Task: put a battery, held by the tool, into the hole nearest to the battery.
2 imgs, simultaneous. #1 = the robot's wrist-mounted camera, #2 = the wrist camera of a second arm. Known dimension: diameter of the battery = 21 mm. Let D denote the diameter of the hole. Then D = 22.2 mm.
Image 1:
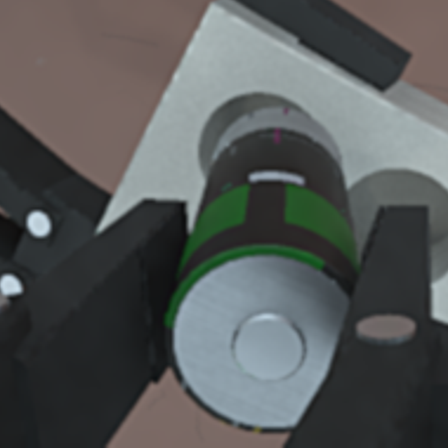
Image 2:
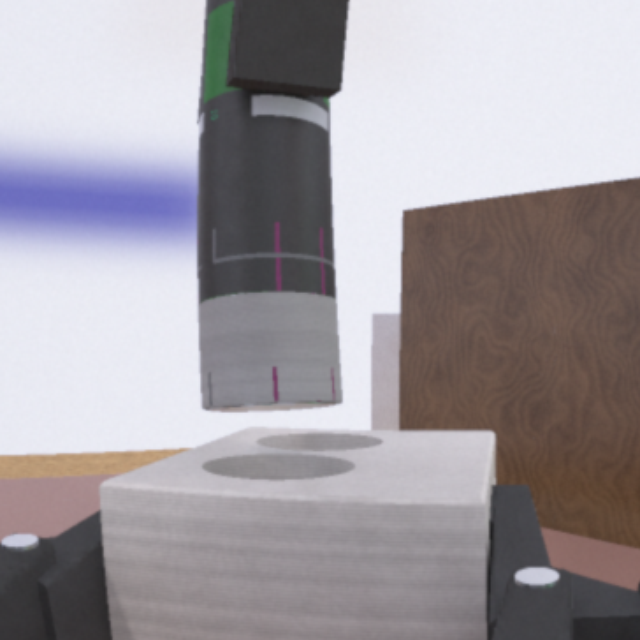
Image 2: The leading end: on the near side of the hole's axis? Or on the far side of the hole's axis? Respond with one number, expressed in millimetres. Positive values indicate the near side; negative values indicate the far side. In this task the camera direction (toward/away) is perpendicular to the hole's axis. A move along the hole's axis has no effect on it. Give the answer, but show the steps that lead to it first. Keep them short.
Image 2: leading end at (272, 408), hole at (278, 465)
Image 1: leading end at (277, 170), hole at (262, 156)
Let g be the gap along the axis, d the offset away from image 2's camera, and s the offset to the right in image 2
s ≈ -0.7 mm
In image 2 it looks 8.4 mm out along the axis: 0.99 g + 0.17 d = 8.4
In image 1 it looks 3.3 mm across the axis (right is positive): 0.91 d + 0.41 s = 3.3
Solving: g = 7.8 mm, d = 3.9 mm
=> -3.9
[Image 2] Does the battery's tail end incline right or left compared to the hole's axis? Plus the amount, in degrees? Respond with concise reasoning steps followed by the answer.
Leading end at (272, 408)
30 mm back along its center line: (265, 209)
If it were straight, that would be at (274, 203)
The difference has a component of 9.6 px left
At about 6.56 px/mm, that's 9.6 / 6.56 = 1.5 mm
Its tail end leans asin(1.5 / 30) = 3° that way, so its leading end points right
=> left, 3 degrees
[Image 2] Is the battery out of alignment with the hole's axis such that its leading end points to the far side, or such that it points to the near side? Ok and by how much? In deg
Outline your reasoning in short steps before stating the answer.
If it were straight, the battery would be seen about 84° from end-on
It's seen about 93° from end-on
Its tail end leans 93 - 84 = 9° to the far side, so its leading end points to the near side
=> near side, 9 degrees
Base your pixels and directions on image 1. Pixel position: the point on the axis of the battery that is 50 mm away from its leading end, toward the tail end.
(271, 277)
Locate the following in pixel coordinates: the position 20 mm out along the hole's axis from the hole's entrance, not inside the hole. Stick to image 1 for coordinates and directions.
(238, 190)
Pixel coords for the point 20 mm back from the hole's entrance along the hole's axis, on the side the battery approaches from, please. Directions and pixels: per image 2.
(277, 325)
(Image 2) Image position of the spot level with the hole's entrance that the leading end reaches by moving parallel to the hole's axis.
(273, 461)
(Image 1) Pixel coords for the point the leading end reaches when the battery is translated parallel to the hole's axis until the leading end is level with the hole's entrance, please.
(285, 158)
